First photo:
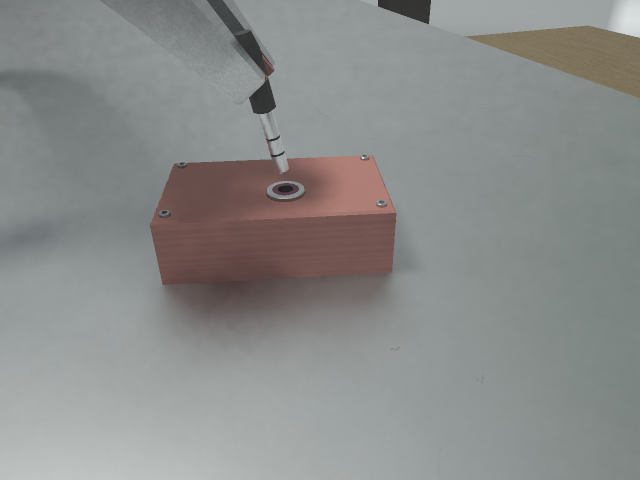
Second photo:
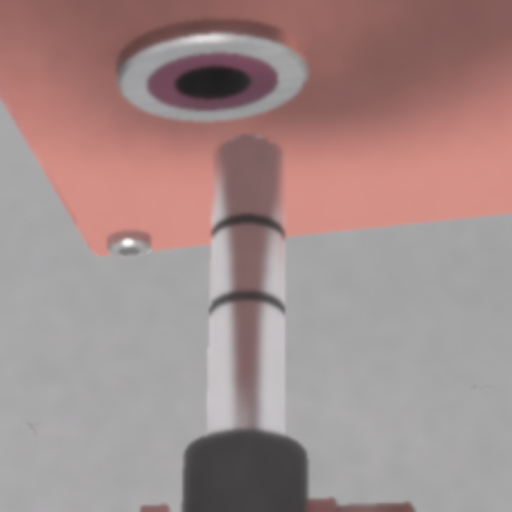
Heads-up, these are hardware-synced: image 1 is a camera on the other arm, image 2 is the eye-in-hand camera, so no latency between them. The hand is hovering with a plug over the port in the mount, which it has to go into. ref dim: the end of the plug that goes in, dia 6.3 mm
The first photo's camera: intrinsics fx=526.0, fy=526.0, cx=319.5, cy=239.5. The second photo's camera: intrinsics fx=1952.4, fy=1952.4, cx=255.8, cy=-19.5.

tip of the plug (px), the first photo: [282, 171]
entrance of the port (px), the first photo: [285, 189]
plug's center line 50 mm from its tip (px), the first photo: [250, 61]
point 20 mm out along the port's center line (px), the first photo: [283, 147]
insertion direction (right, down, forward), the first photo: [0.01, 0.85, 0.53]
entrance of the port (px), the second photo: [212, 82]
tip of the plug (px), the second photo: [249, 148]
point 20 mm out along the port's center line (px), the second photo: [223, 289]
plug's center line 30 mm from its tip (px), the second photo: [245, 457]
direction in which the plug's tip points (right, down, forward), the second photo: [0.01, -0.77, 0.64]
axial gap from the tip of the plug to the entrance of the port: 7.4 mm
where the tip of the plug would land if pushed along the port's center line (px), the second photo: [244, 74]
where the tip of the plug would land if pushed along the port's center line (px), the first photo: [283, 186]
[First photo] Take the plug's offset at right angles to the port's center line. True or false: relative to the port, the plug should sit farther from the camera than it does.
False
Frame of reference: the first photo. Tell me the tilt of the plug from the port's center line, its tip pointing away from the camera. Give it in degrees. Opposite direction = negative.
+2
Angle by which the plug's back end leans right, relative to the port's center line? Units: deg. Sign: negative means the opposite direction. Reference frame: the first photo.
-12
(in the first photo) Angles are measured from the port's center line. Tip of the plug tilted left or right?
Right
